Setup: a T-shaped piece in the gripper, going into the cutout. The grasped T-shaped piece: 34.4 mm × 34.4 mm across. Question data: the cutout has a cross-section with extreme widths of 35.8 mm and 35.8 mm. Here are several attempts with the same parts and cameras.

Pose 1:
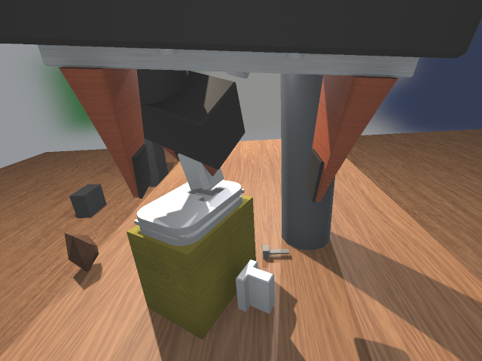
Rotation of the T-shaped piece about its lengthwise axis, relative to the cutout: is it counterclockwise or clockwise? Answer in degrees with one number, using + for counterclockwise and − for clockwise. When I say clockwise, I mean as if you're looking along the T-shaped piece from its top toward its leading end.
9
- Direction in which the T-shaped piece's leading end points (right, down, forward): [0.31, 0.92, 0.23]

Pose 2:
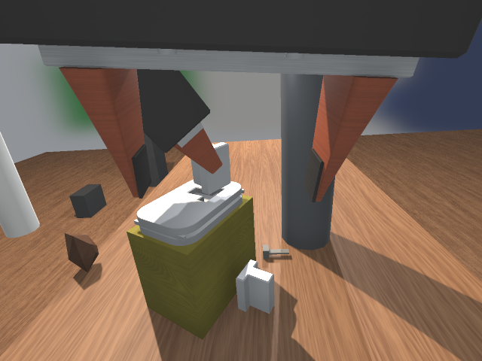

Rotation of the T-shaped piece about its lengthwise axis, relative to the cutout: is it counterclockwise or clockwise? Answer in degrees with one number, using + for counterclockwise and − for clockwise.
-9
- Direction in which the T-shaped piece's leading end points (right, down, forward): [0.05, 0.91, 0.42]

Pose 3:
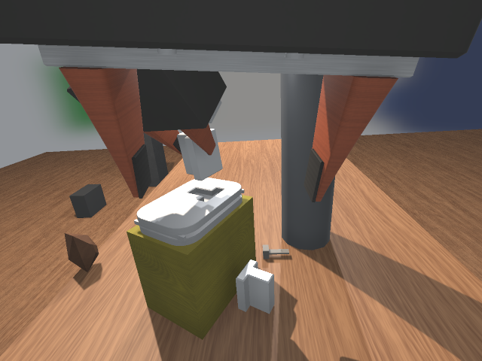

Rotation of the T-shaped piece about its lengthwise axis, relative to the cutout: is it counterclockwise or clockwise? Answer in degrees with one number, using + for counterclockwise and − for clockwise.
-7
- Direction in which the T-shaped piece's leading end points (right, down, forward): [0.17, 0.91, 0.37]

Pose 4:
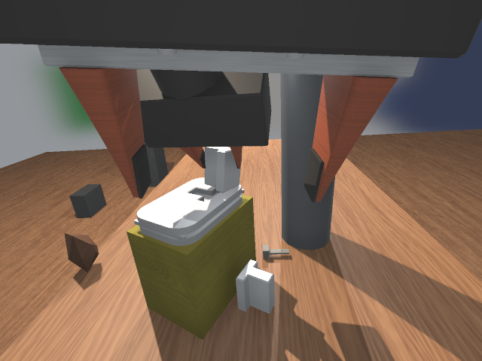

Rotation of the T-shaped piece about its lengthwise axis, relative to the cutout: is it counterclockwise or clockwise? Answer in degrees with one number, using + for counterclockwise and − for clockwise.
-1
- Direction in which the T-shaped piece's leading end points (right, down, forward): [-0.05, 0.95, 0.31]

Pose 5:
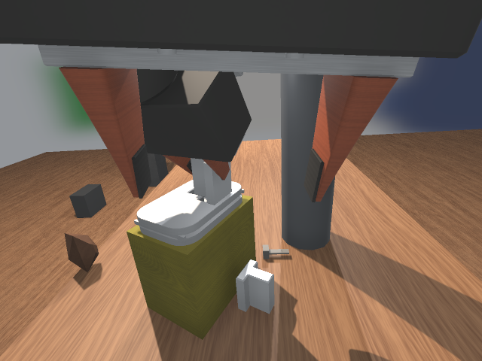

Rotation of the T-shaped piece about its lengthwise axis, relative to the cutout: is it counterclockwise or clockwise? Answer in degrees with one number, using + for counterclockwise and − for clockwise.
1
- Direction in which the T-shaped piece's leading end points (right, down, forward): [0.04, 0.91, 0.40]

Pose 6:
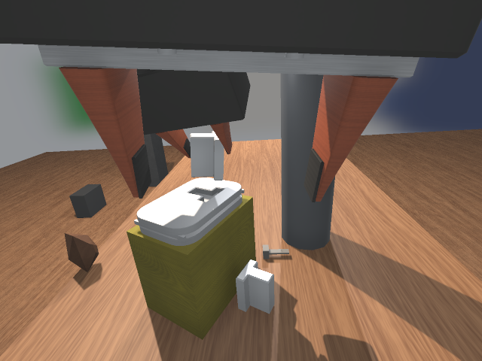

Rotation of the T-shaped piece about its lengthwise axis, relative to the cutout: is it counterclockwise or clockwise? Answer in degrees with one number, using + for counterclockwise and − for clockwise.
41
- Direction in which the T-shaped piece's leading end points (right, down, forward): [-0.04, 0.90, 0.43]

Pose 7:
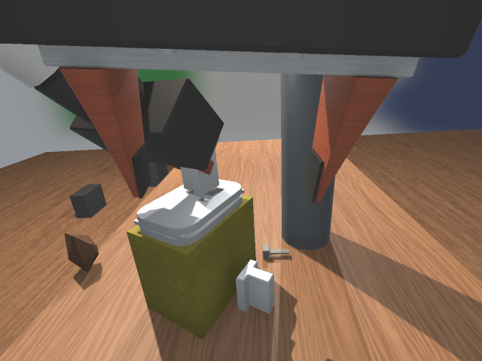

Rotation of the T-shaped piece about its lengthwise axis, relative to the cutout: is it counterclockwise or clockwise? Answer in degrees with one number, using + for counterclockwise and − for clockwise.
0
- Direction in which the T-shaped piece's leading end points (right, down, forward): [0.09, 0.93, 0.36]

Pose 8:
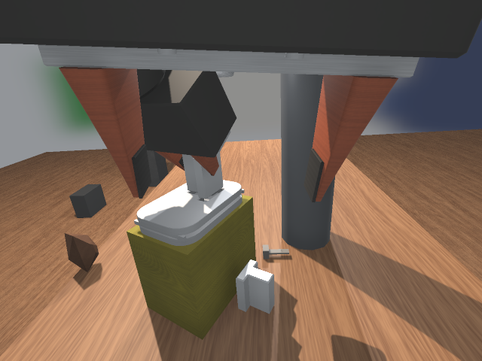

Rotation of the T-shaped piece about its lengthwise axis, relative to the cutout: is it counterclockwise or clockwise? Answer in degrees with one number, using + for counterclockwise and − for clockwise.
0
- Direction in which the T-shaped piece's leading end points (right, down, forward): [0.08, 0.92, 0.37]
